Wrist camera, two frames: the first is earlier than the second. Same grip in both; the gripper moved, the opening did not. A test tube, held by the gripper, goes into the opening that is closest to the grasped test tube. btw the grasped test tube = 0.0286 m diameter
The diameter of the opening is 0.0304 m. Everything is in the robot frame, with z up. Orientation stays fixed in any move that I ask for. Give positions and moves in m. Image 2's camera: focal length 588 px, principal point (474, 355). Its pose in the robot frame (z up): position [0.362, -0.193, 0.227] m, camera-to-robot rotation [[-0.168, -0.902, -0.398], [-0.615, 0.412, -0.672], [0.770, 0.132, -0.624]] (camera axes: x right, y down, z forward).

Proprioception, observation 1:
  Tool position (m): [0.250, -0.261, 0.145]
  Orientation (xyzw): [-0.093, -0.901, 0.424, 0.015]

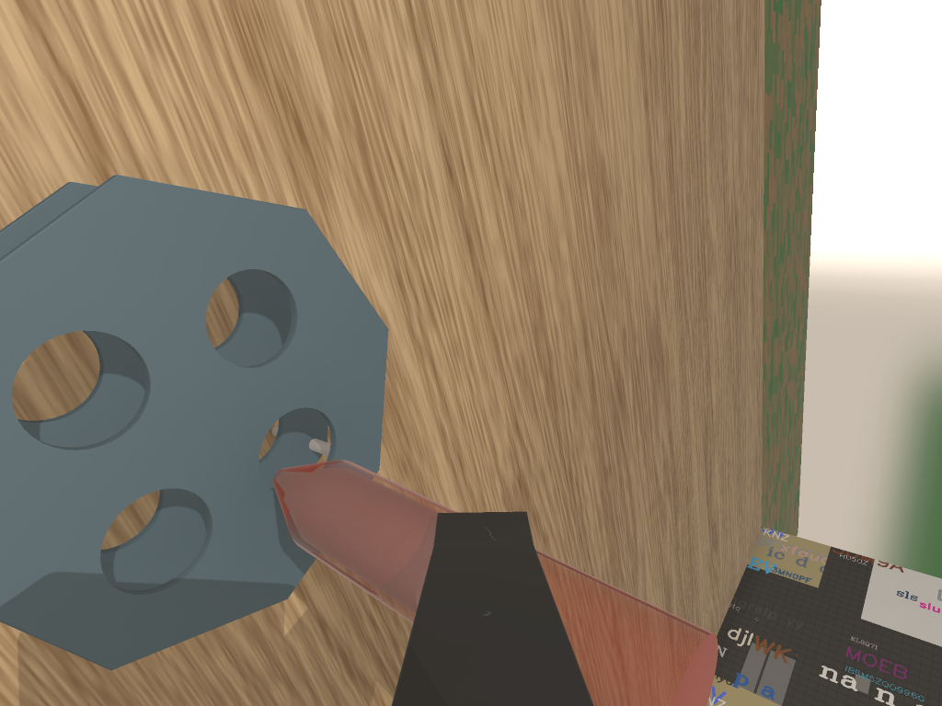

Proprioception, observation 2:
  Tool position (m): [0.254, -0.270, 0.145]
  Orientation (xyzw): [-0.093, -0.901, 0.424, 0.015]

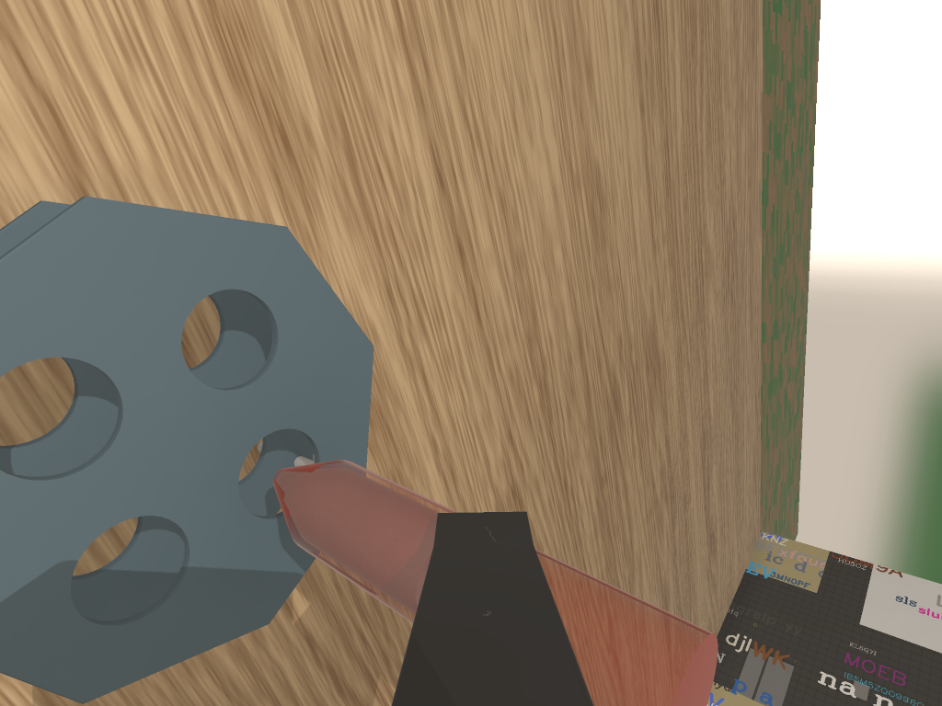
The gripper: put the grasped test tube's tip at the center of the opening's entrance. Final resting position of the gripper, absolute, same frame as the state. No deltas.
[0.255, -0.271, 0.143]
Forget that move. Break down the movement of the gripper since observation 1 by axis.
[0.004, -0.009, 0.000]
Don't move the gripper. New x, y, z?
[0.254, -0.270, 0.145]
